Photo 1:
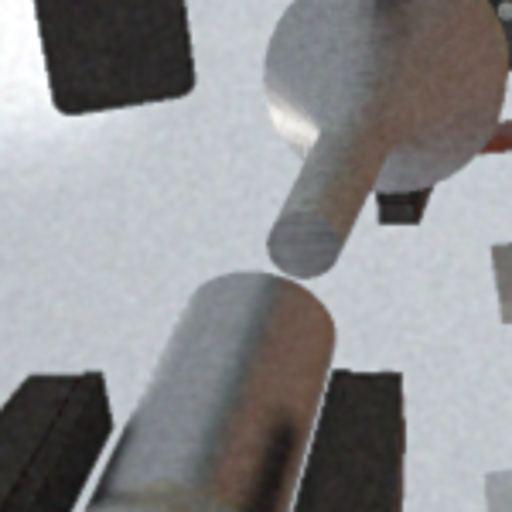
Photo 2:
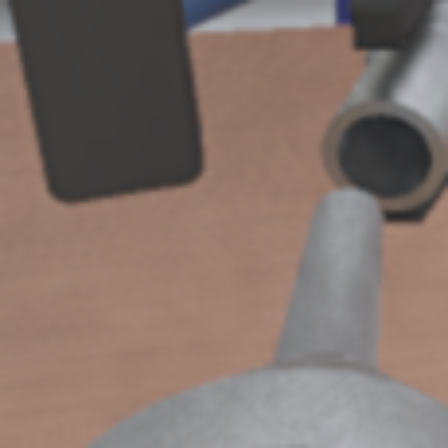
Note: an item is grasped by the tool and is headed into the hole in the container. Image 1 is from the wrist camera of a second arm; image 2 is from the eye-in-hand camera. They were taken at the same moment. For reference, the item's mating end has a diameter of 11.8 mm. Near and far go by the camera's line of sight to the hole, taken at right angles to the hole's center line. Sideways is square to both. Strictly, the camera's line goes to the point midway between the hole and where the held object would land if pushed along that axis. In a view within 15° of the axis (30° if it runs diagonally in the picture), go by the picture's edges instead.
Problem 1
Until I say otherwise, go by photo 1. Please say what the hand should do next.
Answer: Tilt the item's tail end 3 degrees left and 11 degrees to the near side, pivoting on its tip. Move the item 1 mm left and 2 mm to the far side. Then slide it straight in.

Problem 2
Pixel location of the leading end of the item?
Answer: [303, 245]

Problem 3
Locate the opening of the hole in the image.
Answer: [257, 334]

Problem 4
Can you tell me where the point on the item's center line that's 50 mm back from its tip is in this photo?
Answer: [370, 111]

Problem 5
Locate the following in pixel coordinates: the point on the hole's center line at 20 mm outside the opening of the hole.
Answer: [297, 228]

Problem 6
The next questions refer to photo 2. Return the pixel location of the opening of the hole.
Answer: [384, 156]

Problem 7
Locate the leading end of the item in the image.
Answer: [348, 219]

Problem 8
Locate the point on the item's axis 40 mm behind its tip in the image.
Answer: [320, 400]

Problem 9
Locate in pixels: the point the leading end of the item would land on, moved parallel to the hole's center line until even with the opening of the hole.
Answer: [374, 170]

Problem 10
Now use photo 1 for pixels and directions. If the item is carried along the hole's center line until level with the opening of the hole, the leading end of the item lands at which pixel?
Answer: [275, 323]
